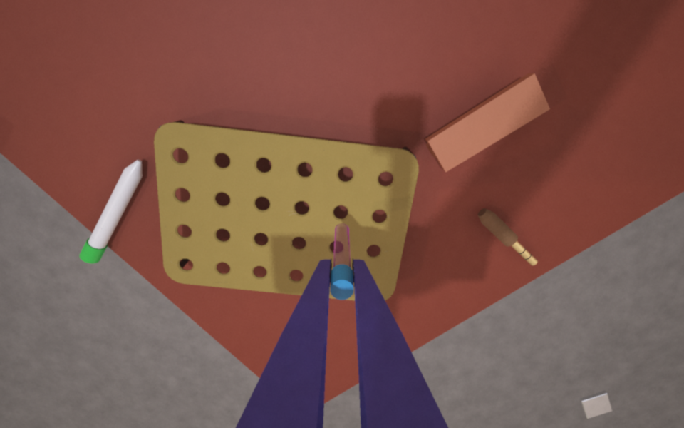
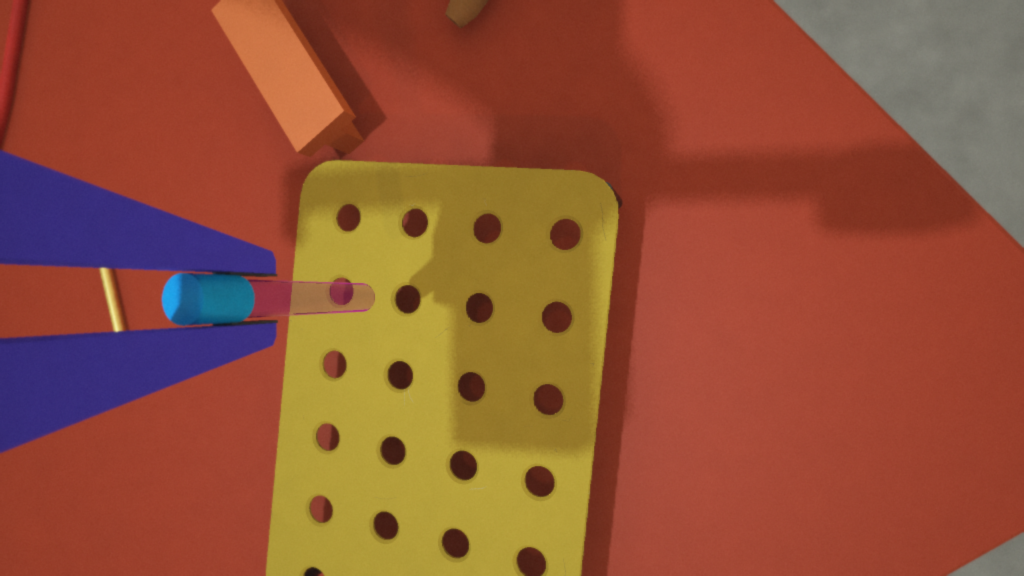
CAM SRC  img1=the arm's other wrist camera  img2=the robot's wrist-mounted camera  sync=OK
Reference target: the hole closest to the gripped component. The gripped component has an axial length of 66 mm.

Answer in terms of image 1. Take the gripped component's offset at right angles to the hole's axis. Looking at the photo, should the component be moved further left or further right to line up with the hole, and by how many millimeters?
Further left, 0.8 mm
